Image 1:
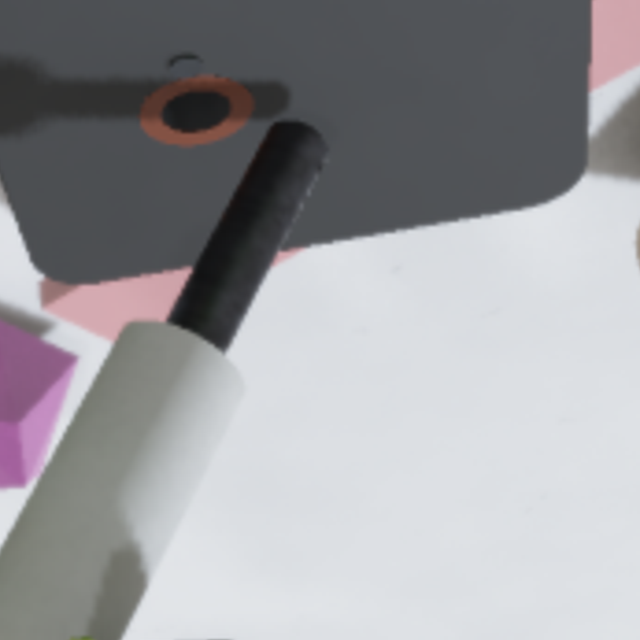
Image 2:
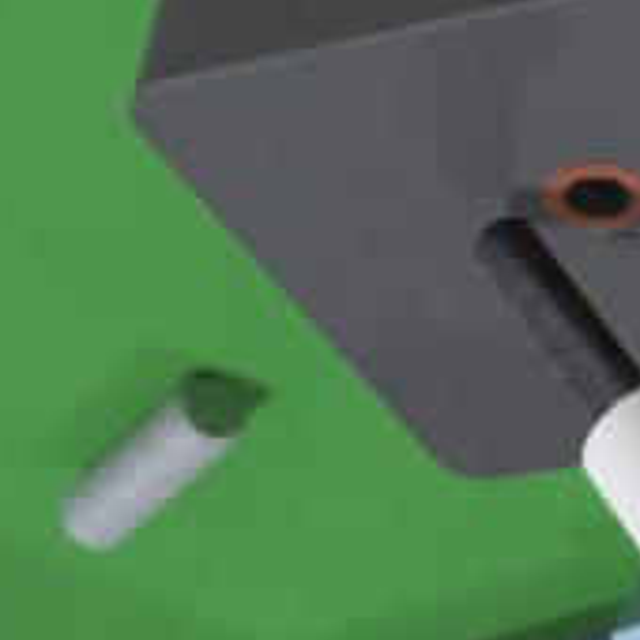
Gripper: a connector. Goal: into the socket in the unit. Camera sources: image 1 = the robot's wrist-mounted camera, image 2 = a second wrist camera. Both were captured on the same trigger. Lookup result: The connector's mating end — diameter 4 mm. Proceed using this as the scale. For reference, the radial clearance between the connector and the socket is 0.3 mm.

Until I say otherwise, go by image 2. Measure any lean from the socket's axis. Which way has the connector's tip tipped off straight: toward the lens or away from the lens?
Away from the lens, by 11°.
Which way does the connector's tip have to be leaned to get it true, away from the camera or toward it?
Toward
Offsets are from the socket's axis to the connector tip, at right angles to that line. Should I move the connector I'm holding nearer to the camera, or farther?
I should move it nearer.
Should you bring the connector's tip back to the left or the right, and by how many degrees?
The right, 31°
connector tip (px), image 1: (302, 135)
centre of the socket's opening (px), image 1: (196, 111)
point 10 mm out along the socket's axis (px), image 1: (222, 242)
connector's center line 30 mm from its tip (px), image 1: (90, 535)
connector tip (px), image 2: (498, 235)
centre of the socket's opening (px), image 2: (597, 197)
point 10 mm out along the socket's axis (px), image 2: (591, 329)
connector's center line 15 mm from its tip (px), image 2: (617, 395)
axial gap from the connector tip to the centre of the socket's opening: 2.5 mm
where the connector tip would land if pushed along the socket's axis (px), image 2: (501, 203)
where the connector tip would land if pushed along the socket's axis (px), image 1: (294, 104)
